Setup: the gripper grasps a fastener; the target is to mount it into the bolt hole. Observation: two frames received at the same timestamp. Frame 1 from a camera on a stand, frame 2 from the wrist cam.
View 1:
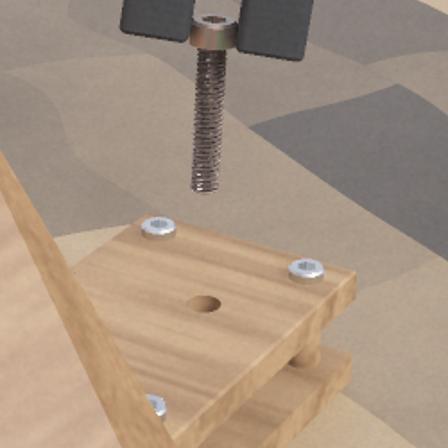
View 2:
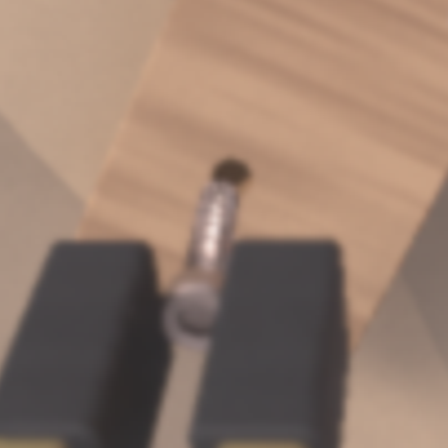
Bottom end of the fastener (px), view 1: (204, 189)
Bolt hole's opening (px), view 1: (203, 304)
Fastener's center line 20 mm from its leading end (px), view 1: (212, 45)
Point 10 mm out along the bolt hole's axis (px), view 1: (204, 241)
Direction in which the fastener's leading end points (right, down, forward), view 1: [-0.07, 0.94, 0.34]
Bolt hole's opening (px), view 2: (231, 178)
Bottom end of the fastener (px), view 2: (219, 198)
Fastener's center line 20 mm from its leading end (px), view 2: (201, 298)
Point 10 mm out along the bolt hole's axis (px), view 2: (227, 208)
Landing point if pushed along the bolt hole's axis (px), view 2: (227, 139)
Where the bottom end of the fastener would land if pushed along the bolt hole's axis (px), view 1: (202, 320)
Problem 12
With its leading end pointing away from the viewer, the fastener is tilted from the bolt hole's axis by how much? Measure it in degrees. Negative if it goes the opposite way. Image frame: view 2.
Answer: -5
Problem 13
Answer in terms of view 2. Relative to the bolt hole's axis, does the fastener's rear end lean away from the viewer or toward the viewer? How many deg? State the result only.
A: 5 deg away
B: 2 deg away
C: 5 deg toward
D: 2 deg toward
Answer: A
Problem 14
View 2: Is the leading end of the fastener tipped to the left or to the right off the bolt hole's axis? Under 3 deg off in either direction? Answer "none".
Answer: none
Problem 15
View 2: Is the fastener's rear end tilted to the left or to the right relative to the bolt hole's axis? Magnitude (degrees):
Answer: Left, 1 deg
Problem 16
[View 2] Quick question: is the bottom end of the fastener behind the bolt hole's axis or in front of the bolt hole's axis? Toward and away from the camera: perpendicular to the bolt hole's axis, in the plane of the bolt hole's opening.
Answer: In front
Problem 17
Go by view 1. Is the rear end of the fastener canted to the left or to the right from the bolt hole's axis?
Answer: Right
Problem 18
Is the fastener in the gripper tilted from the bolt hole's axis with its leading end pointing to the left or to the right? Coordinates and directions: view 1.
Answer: Left
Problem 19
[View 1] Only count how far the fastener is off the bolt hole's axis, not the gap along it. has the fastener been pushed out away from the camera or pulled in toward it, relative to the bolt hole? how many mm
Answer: pulled in toward the camera, 5 mm
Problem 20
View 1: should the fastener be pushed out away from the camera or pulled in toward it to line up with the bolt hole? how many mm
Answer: pushed out away from the camera, 5 mm
